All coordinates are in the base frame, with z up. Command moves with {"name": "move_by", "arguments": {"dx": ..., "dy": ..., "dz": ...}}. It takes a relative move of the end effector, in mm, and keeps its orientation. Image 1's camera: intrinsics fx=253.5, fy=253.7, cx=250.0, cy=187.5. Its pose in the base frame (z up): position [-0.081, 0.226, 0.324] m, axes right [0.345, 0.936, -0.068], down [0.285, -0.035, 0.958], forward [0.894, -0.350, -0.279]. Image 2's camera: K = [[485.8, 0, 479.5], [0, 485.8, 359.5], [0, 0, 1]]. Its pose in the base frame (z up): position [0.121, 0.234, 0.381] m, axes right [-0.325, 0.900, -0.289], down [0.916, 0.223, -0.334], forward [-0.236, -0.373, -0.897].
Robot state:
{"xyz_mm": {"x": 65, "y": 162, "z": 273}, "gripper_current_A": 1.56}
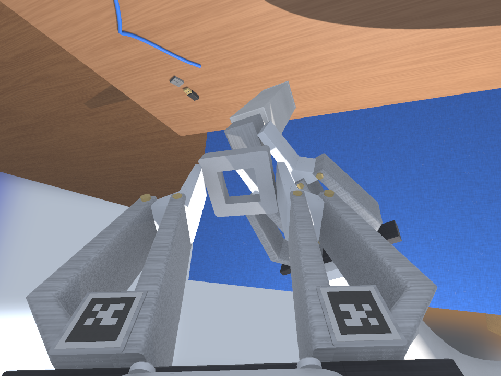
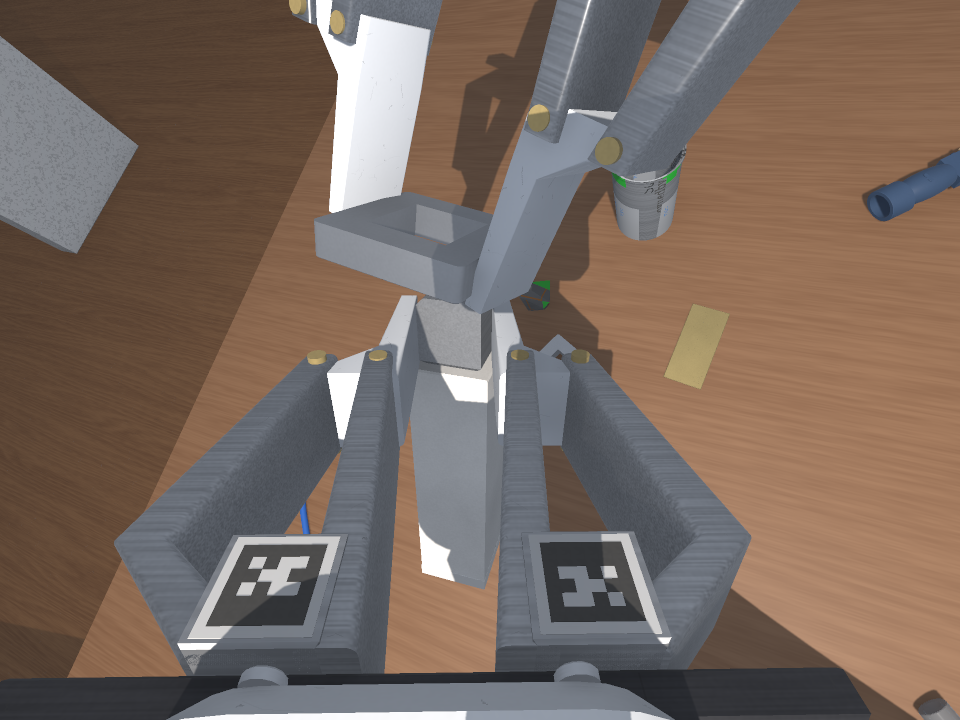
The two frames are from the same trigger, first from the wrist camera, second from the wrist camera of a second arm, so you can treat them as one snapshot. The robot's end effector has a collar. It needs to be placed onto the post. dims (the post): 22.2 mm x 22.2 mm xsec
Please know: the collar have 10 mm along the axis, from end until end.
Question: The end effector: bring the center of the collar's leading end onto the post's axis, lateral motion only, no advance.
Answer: {"name": "move_by", "arguments": {"dx": -14, "dy": -1, "dz": -13}}
